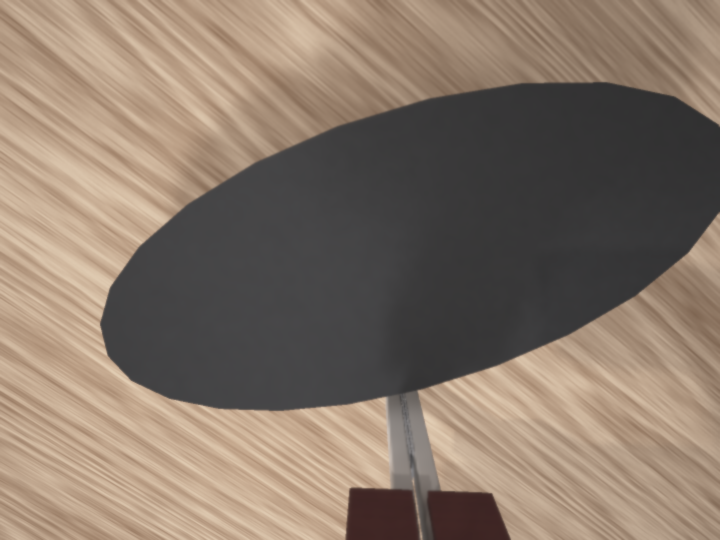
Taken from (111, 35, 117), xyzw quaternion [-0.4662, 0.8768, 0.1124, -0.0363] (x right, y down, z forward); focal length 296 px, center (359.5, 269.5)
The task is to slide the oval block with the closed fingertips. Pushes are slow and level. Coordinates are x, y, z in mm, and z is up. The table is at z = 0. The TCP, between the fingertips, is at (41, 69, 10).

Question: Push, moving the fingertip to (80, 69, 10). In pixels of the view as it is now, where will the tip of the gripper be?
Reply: (343, 318)

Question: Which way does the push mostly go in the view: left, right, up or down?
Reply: up

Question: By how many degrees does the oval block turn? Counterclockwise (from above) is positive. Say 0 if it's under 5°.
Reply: -16
